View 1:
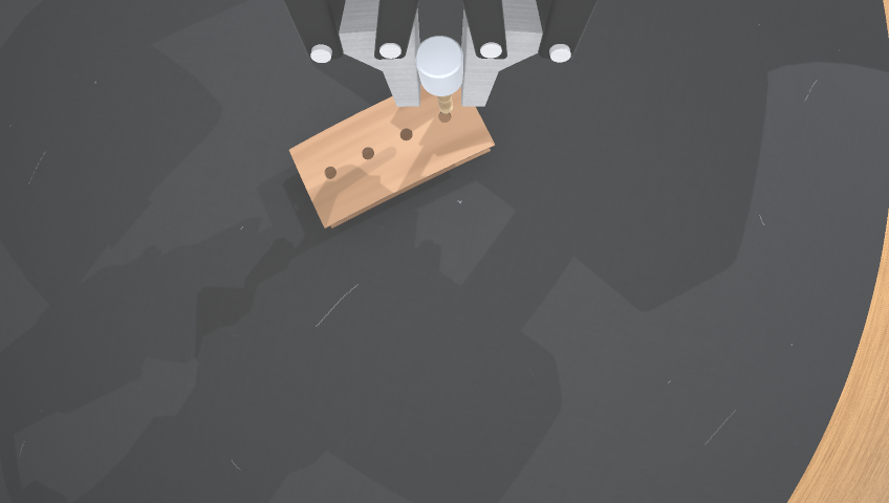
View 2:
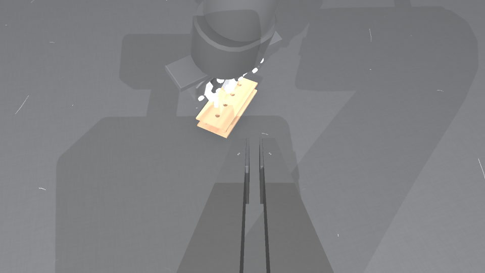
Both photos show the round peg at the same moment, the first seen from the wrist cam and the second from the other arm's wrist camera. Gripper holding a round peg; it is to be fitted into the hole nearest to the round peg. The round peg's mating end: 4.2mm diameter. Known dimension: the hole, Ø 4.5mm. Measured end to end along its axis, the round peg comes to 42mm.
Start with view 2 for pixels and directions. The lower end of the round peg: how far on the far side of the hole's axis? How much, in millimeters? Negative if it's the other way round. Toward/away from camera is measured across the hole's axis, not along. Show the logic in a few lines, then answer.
View 2: leading end at [216, 106], hole at [217, 115]
View 1: leading end at [446, 107], hole at [444, 116]
Let g be the gap along the axis, d the offset away from view 2's camera, and s the offset to the right in view 2
s ≈ -0.2 mm
In view 2 it looks 8.3 mm out along the axis: 0.63 g + 0.78 d = 8.3
In view 1 it looks 2.9 mm out along the axis: 0.27 g - 0.89 d + 0.37 s = 2.9
Solving: g = 12.6 mm, d = 0.5 mm
=> 0.5

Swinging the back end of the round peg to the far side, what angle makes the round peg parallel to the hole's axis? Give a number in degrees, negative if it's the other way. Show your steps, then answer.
Leading end at [216, 106]
10 mm back along its center line: [216, 98]
If it were straight, that would be at [215, 98]
The difference has a component of 0.3 px to the far side
At about 0.86 px/mm, that's 0.3 / 0.86 = 0.3 mm
Its back end leans asin(0.3 / 10) = 2° that way, so its leading end points to the near side
=> -2

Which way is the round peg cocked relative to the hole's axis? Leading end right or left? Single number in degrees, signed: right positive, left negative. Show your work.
Leading end at [216, 106]
10 mm back along its center line: [216, 98]
If it were straight, that would be at [215, 98]
The difference has a component of 0.8 px right
At about 1.15 px/mm, that's 0.8 / 1.15 = 0.7 mm
Its back end leans asin(0.7 / 10) = 4° that way, so its leading end points left
=> -4
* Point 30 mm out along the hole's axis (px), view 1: [448, 88]
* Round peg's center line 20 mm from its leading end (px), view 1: [443, 87]
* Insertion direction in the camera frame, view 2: [-0.01, 0.58, 0.81]
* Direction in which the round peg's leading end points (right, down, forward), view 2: [-0.07, 0.62, 0.78]
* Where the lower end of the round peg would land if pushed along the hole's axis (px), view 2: [217, 115]
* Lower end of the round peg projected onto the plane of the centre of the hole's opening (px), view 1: [444, 118]
